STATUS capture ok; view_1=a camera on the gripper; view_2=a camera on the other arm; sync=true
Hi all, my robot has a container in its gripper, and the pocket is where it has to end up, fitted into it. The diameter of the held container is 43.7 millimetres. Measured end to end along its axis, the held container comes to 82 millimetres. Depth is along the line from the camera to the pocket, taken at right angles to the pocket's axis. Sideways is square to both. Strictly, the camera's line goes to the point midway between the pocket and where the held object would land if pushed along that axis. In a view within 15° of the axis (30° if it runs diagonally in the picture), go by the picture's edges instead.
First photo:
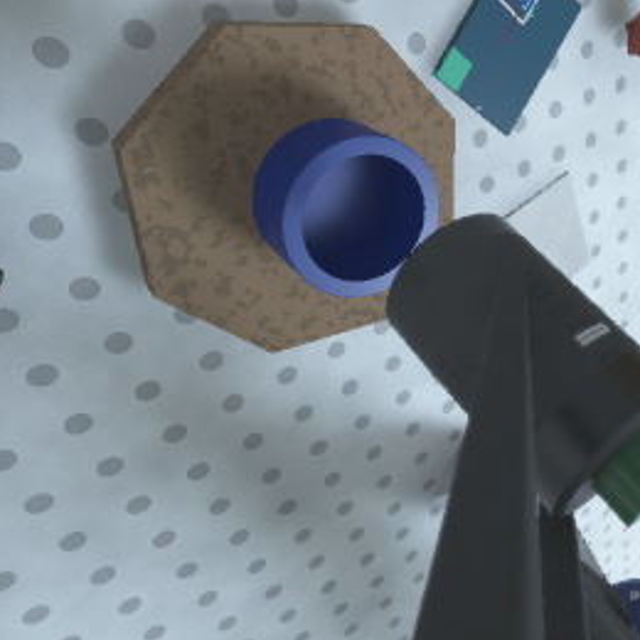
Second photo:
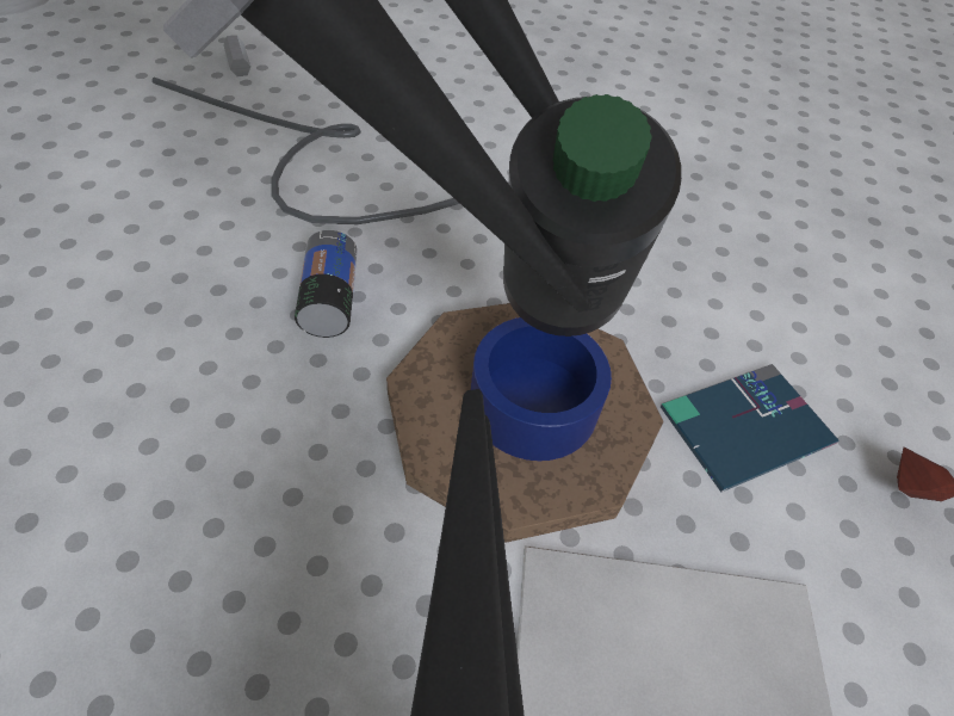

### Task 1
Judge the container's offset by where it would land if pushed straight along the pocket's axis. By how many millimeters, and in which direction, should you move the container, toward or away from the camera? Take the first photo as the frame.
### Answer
0.9 mm away from the camera
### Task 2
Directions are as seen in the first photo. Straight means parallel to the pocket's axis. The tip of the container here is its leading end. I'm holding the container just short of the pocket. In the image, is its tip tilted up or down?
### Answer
Up
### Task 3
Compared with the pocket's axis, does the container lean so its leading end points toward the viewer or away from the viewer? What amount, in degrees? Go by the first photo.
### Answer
18° toward
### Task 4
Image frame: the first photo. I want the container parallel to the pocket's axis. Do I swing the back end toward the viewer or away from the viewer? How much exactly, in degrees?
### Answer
18° toward
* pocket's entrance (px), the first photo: (367, 220)
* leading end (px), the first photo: (447, 271)
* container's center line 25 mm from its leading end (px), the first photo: (503, 329)
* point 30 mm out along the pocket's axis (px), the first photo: (413, 250)
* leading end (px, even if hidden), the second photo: (564, 280)
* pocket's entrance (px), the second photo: (542, 367)
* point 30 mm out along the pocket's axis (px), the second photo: (554, 318)
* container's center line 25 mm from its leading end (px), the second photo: (573, 247)
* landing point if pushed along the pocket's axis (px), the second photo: (543, 365)
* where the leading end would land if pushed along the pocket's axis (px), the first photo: (366, 217)
